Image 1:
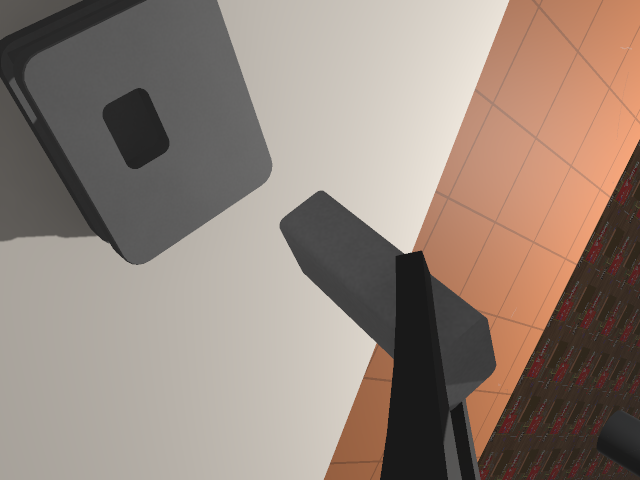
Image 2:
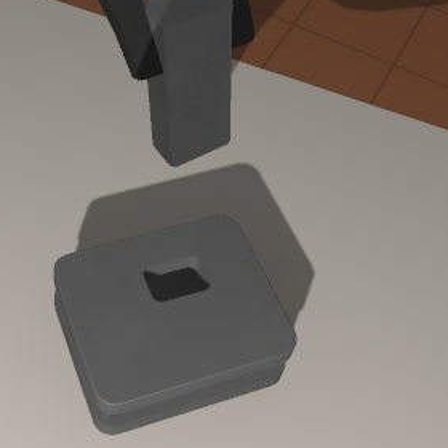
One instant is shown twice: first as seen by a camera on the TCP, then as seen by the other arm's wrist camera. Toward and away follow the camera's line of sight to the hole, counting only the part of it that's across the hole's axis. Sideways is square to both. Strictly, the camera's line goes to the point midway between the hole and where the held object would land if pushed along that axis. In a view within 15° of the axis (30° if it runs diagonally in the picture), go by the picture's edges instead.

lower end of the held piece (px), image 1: (313, 233)
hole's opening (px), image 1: (137, 129)
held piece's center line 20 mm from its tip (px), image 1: (372, 284)
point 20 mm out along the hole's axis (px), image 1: (170, 148)
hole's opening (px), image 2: (176, 278)
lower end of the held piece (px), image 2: (191, 141)
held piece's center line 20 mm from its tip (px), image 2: (189, 85)
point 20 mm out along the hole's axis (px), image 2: (182, 246)
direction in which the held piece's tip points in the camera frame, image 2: [0.10, 0.65, 0.76]
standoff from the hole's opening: 76.7 mm
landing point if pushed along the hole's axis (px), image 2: (165, 287)
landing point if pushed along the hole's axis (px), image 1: (150, 140)

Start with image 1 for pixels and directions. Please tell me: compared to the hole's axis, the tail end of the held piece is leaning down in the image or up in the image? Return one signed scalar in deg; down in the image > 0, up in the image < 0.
+8

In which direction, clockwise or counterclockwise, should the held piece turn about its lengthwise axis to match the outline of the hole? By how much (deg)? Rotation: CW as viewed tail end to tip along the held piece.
9° clockwise

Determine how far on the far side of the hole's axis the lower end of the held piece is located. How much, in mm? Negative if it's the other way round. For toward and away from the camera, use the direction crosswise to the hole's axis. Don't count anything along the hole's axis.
+5.3

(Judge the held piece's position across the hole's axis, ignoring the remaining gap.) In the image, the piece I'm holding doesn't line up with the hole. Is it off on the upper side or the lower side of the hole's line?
lower

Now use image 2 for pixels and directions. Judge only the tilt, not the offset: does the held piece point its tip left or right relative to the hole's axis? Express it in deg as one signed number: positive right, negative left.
+8

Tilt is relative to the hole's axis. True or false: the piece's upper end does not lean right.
true
